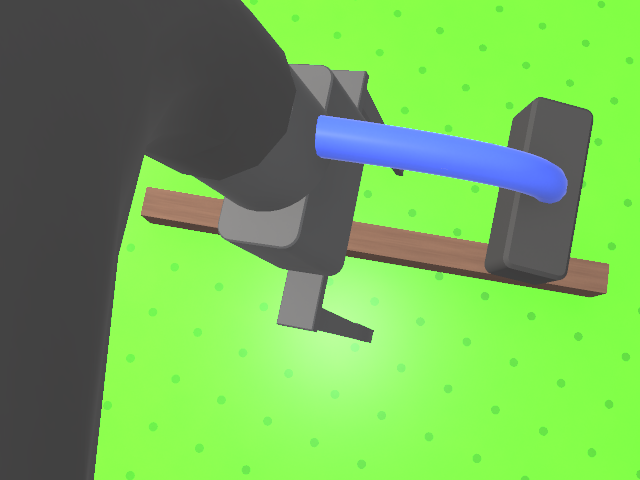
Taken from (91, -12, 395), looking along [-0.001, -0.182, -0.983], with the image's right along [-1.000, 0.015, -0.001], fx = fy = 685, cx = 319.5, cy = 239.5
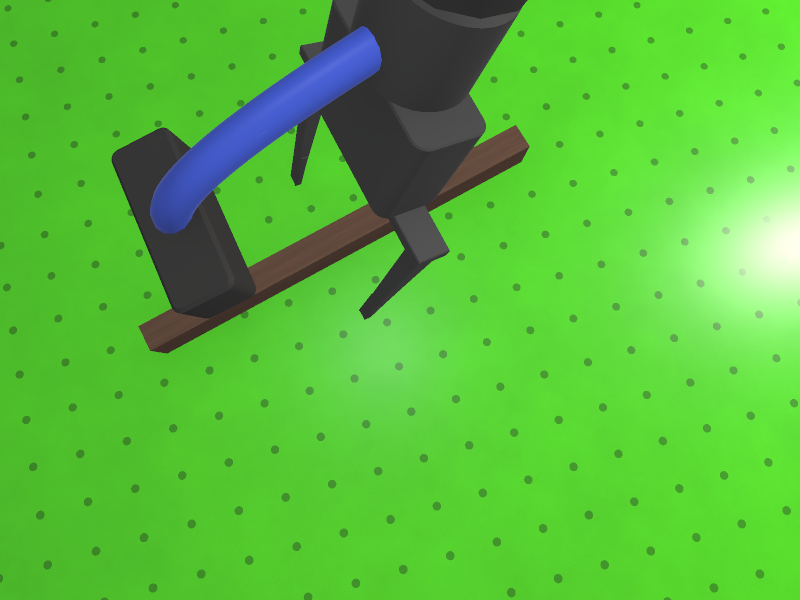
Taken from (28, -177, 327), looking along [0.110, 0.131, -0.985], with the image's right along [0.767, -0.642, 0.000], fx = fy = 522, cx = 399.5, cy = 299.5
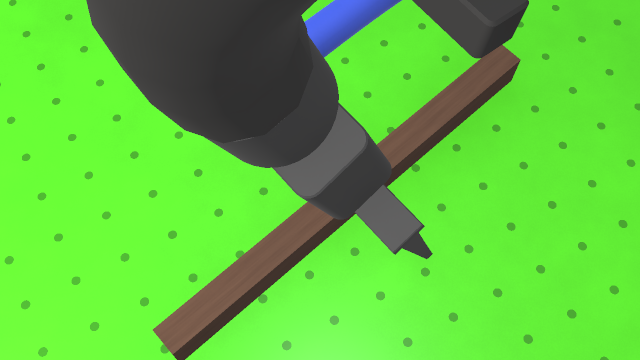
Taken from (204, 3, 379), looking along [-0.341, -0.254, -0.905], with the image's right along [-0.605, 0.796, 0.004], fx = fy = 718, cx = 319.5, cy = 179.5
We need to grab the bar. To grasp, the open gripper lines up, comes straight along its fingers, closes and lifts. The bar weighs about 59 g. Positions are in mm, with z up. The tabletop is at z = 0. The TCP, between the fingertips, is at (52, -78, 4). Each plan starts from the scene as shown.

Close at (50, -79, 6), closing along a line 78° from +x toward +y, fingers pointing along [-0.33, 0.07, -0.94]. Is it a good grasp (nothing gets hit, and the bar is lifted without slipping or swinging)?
Yes

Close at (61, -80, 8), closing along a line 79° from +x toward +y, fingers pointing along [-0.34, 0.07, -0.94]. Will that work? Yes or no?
Yes

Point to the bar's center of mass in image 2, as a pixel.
(342, 238)

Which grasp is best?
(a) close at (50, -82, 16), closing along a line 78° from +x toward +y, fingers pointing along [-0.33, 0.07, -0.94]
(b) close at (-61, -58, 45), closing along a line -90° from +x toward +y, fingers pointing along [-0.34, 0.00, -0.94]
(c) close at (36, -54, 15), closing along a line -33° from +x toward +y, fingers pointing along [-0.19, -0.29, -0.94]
(a)

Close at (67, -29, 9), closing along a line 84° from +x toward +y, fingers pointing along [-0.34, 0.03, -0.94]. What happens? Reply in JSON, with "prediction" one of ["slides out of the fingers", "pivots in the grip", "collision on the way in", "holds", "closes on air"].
{"prediction": "collision on the way in"}

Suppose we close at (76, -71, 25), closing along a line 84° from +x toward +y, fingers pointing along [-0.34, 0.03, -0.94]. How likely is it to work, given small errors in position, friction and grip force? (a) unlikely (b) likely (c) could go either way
c

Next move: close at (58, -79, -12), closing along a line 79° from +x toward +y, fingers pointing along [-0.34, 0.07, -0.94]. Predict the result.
A finger hits the table on the way in.

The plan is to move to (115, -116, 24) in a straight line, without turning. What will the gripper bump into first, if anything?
Nothing

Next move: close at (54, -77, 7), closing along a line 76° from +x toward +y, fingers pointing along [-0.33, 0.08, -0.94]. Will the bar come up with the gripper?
Yes.

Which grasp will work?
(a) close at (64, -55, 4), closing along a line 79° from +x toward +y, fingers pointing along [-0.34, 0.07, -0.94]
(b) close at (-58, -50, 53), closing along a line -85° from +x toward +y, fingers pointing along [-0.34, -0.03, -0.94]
(a)
